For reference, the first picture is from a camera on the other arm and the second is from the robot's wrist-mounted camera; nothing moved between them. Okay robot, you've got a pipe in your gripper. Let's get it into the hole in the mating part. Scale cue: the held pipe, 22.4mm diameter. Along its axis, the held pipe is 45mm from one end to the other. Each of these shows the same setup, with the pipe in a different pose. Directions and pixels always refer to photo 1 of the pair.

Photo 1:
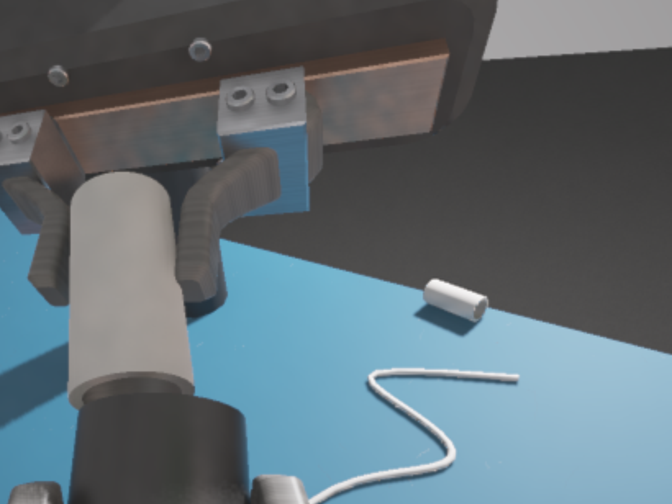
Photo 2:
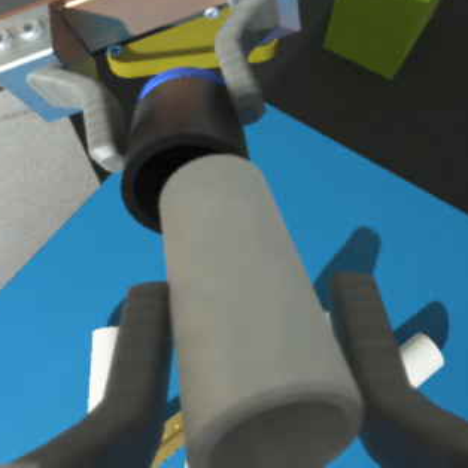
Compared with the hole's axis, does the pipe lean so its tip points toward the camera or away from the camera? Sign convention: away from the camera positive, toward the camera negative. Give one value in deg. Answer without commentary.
-2
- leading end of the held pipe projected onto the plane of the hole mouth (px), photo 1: (130, 422)

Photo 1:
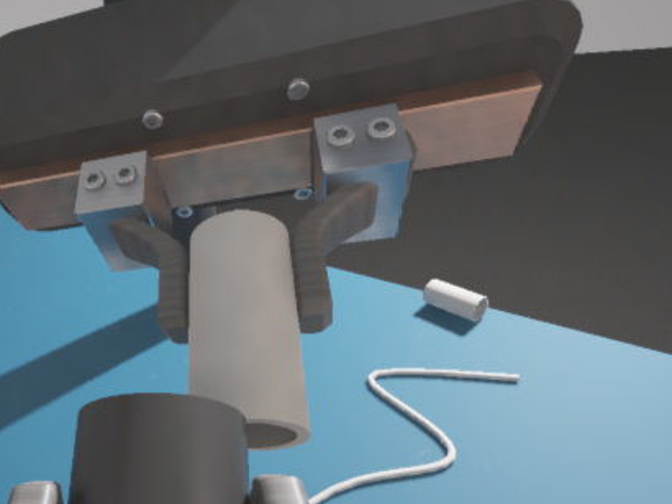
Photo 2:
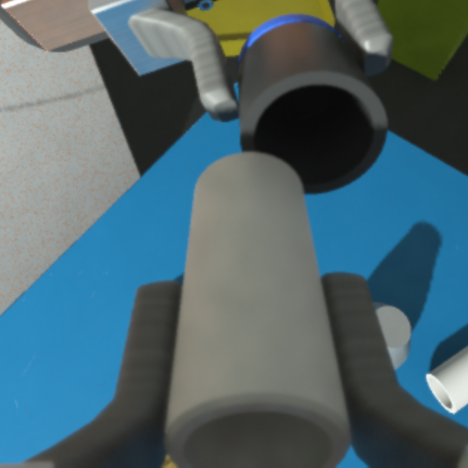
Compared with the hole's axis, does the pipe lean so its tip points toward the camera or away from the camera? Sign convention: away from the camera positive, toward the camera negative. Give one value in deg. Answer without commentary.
0
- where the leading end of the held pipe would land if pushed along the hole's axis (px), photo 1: (248, 439)

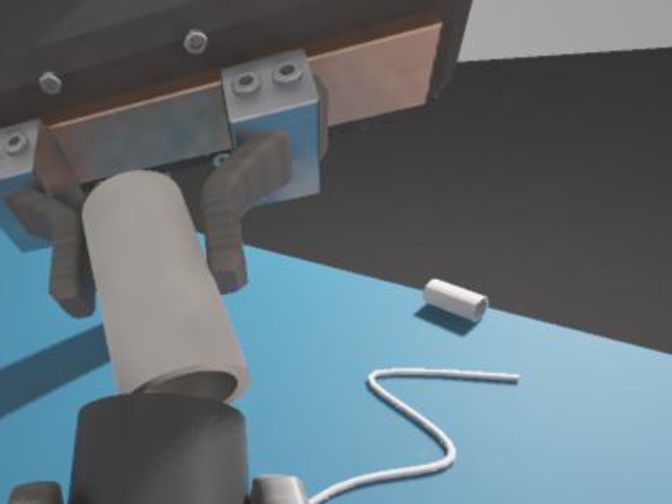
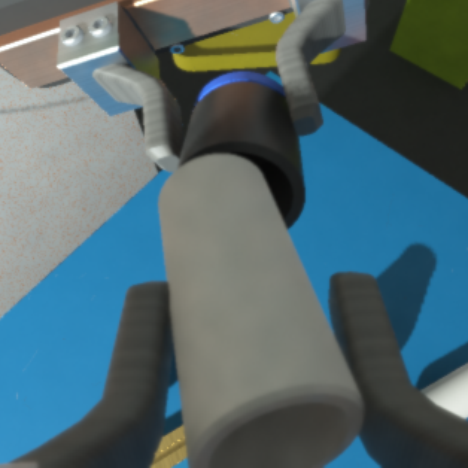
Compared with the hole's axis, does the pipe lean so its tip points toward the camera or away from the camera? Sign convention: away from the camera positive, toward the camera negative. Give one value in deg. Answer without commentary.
-5
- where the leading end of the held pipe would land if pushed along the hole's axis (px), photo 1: (186, 415)
